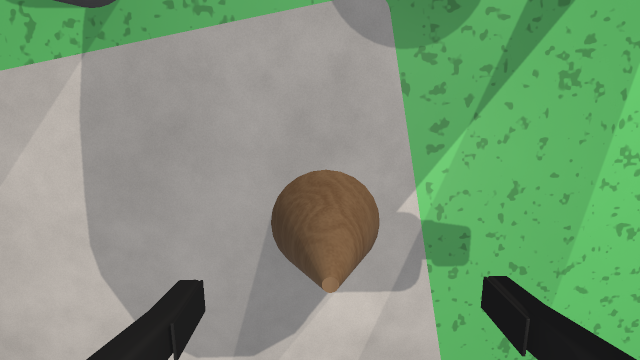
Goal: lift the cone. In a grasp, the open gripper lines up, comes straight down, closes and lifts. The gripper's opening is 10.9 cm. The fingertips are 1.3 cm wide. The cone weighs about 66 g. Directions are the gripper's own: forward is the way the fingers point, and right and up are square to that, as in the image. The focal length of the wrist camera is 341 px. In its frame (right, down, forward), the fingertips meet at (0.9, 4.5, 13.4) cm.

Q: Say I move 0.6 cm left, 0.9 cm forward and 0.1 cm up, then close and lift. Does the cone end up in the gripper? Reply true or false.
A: true

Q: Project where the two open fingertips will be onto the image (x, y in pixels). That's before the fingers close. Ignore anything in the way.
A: (197, 282) and (458, 279)
